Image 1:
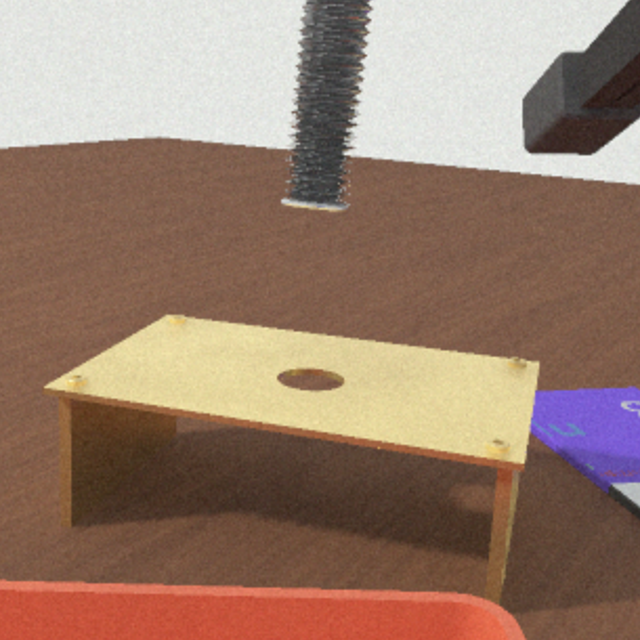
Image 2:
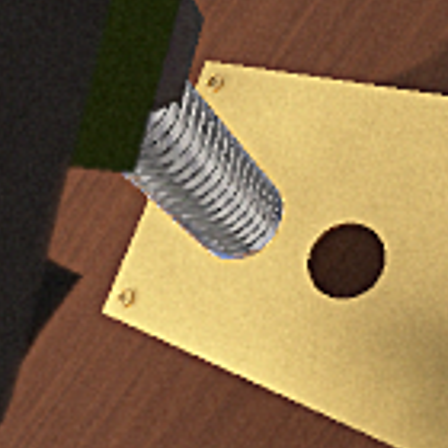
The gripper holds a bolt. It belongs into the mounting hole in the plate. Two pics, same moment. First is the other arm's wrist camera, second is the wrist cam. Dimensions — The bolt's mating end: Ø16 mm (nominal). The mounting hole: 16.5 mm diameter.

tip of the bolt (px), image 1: (314, 207)
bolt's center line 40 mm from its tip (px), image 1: (335, 28)
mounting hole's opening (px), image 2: (345, 260)
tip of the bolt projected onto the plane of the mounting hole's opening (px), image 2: (336, 279)
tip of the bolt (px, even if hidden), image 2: (240, 218)
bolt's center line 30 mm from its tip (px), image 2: (157, 131)
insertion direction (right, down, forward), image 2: [0.63, 0.26, 0.73]
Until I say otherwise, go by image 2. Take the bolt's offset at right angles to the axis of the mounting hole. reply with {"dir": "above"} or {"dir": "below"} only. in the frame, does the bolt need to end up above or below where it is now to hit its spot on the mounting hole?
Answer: {"dir": "above"}
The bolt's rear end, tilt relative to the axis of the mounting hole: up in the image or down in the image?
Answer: up
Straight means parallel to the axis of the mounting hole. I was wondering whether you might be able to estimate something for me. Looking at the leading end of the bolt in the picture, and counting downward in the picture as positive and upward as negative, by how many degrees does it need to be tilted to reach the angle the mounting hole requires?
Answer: -6°
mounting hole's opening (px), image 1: (310, 379)
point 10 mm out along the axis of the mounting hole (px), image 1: (312, 339)
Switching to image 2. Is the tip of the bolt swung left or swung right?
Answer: It's swung left.
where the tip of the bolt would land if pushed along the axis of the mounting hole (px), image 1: (305, 384)
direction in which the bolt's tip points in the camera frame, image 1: [-0.11, 0.99, 0.11]
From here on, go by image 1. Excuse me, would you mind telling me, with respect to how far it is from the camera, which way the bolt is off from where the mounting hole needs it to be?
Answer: Too near the camera
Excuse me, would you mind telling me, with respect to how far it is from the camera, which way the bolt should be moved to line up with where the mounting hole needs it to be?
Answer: Farther from the camera
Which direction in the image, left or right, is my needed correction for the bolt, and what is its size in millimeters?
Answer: Right, 1.2 mm
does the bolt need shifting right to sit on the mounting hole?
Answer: yes
